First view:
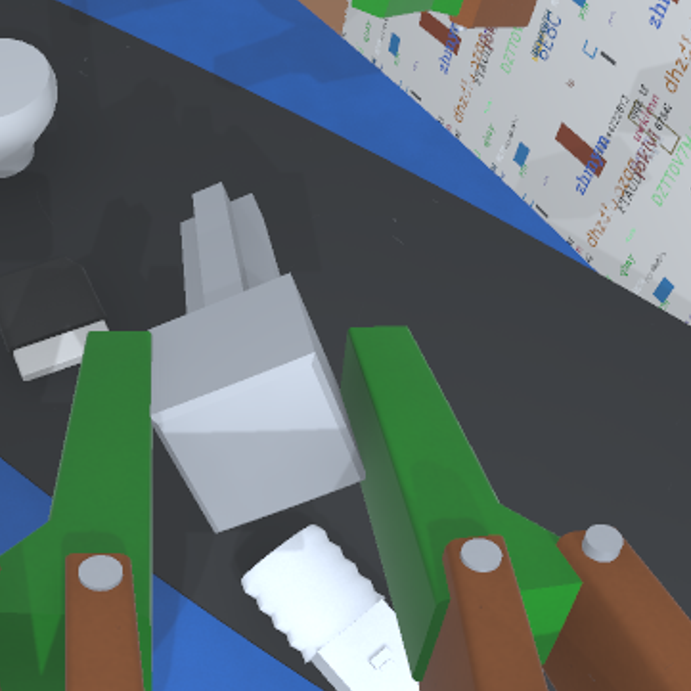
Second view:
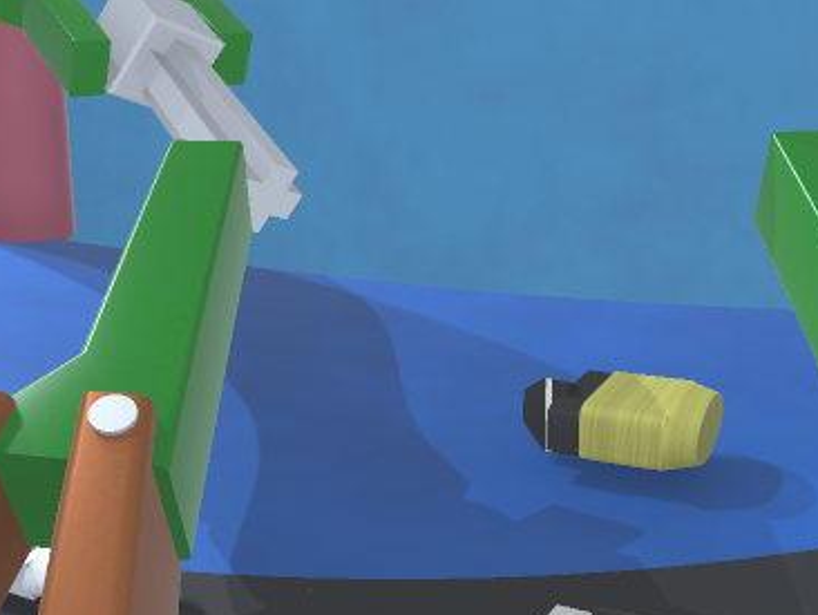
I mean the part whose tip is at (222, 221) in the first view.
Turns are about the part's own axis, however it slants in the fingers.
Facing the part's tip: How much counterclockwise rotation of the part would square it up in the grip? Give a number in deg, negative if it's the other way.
24.1

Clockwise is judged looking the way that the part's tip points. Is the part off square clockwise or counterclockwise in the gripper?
Counterclockwise

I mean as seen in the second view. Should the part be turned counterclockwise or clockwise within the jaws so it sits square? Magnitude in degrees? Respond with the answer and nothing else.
Counterclockwise, 24.1 degrees
